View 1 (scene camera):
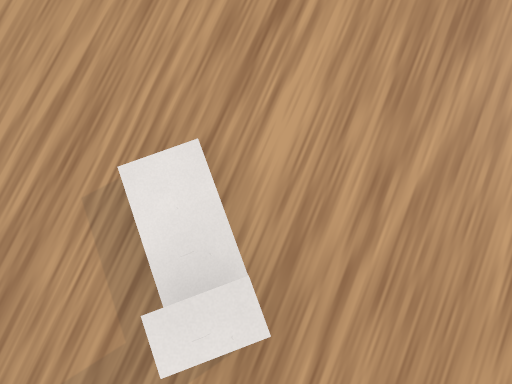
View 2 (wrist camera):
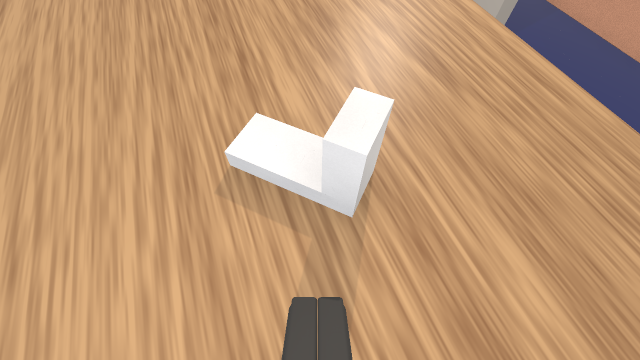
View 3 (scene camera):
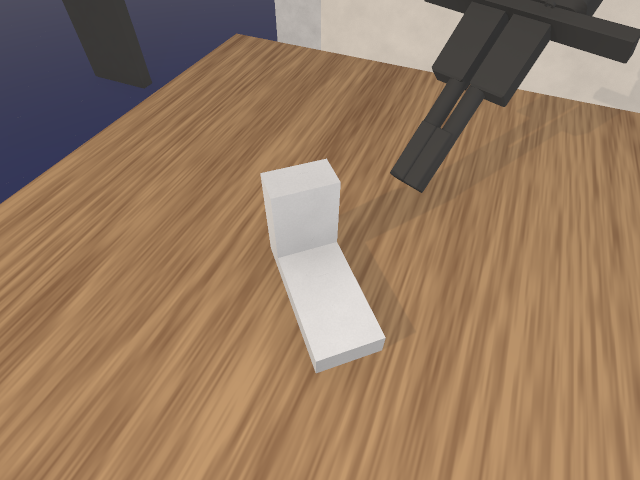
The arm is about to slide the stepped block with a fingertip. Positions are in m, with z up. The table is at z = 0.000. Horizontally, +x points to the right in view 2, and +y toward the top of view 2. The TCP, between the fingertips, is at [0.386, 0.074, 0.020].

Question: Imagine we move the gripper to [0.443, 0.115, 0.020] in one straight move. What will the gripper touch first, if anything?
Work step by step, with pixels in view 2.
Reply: Path of the gripper's tip: [317, 313] to [444, 215]
Height above the table: 0.020 m to 0.020 m
Nothing is in the way.
Answer: Nothing

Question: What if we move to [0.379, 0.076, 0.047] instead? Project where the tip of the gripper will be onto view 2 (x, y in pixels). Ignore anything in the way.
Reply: [294, 293]

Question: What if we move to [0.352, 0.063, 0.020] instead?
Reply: [221, 346]
